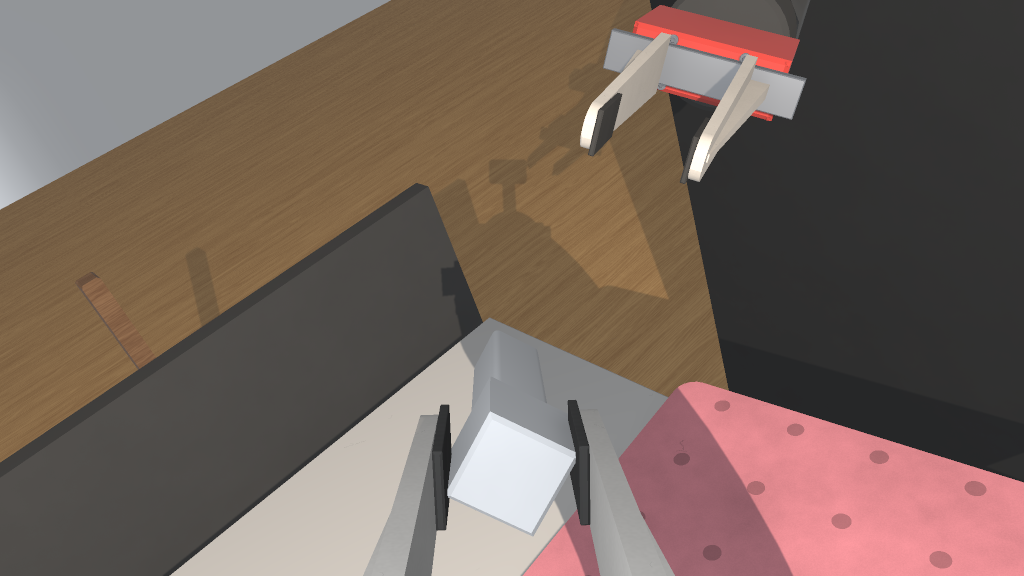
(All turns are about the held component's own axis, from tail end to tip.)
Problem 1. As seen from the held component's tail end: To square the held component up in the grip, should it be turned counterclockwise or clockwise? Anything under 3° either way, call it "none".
counterclockwise
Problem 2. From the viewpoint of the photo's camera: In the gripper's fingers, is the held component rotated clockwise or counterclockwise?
clockwise
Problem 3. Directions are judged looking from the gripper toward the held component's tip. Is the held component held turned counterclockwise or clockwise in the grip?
clockwise
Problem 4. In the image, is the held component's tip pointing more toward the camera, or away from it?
away
